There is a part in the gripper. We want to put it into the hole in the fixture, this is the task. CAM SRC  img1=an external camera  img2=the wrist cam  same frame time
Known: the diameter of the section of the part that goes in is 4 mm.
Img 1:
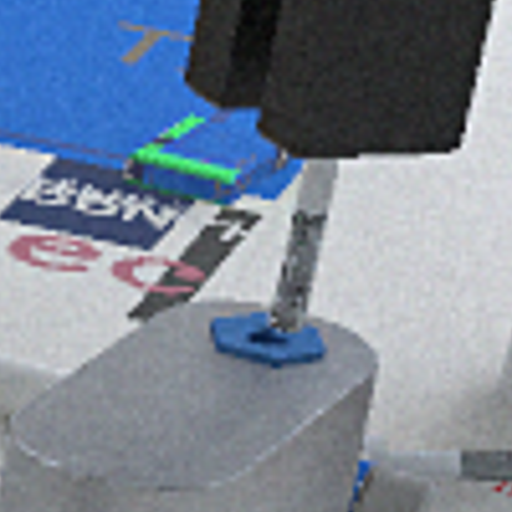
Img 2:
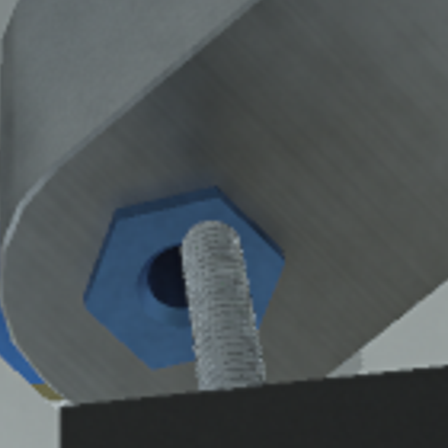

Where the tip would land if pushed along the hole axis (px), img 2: (203, 212)
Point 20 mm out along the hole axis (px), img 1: (299, 170)
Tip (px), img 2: (210, 245)
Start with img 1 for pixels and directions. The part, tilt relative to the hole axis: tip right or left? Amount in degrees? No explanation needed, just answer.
1.5° left
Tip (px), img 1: (286, 326)
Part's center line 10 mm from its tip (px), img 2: (228, 358)
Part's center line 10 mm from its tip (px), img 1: (304, 243)
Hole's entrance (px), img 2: (185, 285)
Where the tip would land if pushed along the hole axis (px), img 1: (280, 354)
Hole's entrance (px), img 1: (268, 335)
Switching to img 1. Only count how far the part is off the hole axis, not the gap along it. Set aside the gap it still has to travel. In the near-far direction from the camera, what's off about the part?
It's too near the camera.
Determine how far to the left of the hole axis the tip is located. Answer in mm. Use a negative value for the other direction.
-2
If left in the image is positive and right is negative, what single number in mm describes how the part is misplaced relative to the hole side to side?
-2 mm
